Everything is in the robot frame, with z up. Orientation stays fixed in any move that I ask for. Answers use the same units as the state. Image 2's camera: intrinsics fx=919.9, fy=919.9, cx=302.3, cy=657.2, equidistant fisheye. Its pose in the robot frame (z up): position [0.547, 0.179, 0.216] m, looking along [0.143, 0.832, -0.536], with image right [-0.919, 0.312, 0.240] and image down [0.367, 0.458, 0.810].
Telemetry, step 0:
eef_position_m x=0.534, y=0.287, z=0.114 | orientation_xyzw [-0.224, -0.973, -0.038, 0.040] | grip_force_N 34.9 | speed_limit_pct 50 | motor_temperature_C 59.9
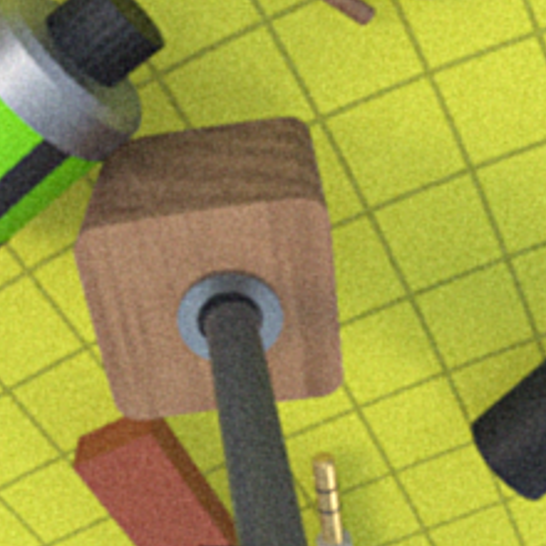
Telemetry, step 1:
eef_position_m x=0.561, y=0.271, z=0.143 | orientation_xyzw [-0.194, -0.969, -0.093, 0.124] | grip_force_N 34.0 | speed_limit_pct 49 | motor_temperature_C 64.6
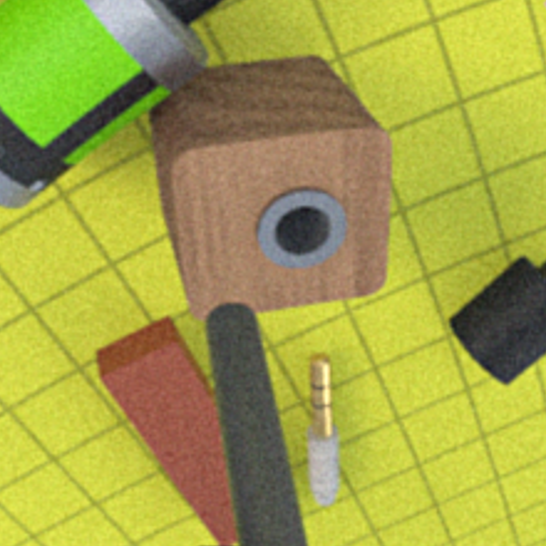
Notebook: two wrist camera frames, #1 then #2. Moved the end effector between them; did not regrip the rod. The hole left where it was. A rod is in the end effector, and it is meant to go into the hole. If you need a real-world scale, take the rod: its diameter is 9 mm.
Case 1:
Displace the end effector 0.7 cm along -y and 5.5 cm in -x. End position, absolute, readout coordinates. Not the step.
x=0.506, y=0.264, z=0.143
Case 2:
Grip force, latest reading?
34.0 N
